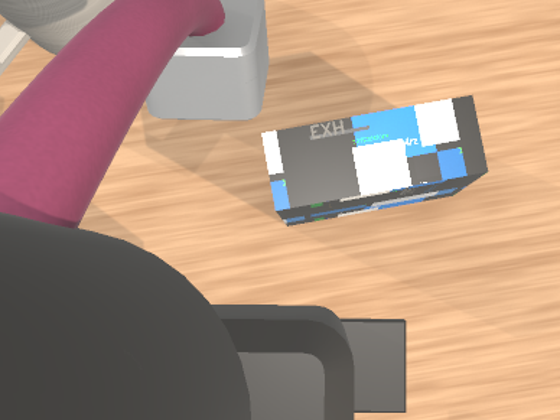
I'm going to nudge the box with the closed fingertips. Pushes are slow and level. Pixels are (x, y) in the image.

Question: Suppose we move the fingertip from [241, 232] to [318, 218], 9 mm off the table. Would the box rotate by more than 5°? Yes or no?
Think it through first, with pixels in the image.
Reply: In the image, it goes mostly right.
The center of mass is at [369, 168]. Projected to the push's height, it's at [365, 177].
The push's line passes below the center of mass.
Pushing right, below the center of mass, turns it counterclockwise.
Answer: Yes
